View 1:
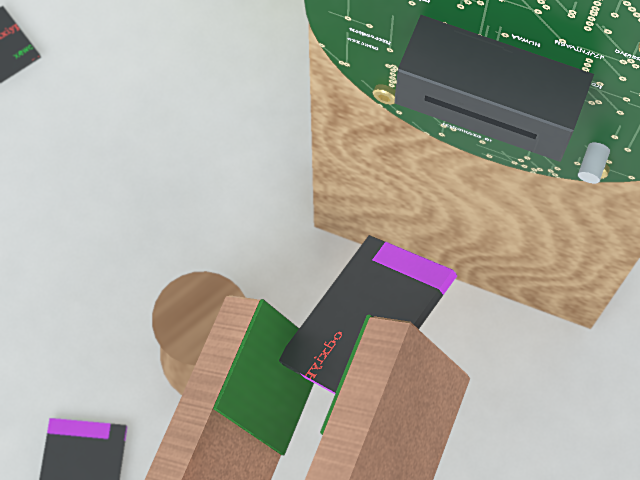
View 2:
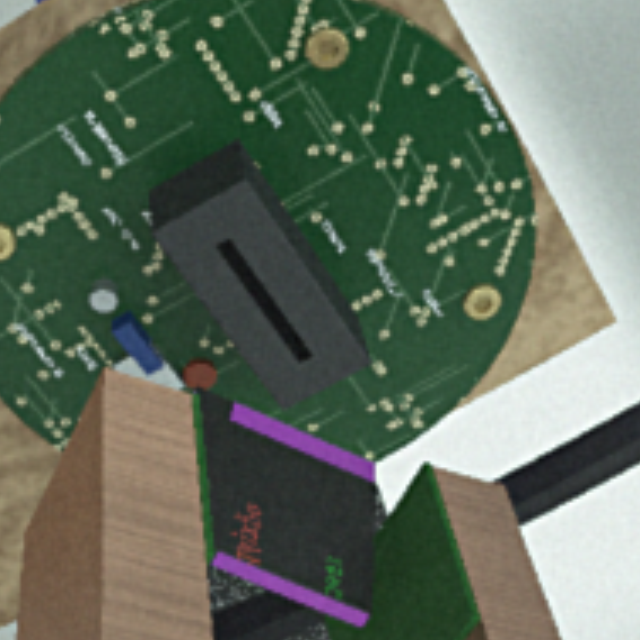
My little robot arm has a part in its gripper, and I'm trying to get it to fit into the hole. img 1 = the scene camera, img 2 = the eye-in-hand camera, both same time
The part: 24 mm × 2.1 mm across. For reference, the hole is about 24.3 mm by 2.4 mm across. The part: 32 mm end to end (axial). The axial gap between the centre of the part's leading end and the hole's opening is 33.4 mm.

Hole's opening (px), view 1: (480, 117)
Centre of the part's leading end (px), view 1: (412, 254)
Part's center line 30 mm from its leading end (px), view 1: (323, 375)
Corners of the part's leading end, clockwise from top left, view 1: (369, 234), (453, 269), (457, 275), (373, 240)
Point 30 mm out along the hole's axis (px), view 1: (430, 244)
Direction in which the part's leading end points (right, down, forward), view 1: [0.59, -0.78, 0.22]
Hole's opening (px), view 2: (266, 303)
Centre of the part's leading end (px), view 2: (283, 431)
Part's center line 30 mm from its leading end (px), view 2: (261, 566)
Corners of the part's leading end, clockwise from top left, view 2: (197, 384), (376, 463), (368, 476), (190, 398)
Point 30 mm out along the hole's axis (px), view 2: (287, 430)
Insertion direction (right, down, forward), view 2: [0.01, -0.40, 0.92]
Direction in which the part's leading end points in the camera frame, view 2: [0.19, -0.23, 0.95]
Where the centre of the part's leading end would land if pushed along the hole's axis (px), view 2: (259, 288)
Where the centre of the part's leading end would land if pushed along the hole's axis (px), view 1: (468, 112)
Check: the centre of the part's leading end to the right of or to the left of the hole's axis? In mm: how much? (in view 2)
Left, 1 mm
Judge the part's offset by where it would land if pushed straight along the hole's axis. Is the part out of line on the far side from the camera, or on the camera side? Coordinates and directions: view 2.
On the camera side, 3 mm.
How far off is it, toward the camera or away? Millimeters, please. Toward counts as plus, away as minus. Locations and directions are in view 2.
+3 mm
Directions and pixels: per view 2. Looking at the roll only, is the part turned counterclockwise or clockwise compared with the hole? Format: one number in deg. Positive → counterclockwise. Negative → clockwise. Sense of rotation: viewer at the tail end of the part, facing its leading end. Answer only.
35
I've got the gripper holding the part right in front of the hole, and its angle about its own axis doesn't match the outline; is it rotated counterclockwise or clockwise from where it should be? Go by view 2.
It's rotated 35° counterclockwise from where it should be.
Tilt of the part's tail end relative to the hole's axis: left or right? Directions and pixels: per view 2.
Left
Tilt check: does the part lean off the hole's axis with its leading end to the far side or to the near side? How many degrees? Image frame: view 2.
Far side, 12°
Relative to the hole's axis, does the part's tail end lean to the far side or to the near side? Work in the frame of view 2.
Near side
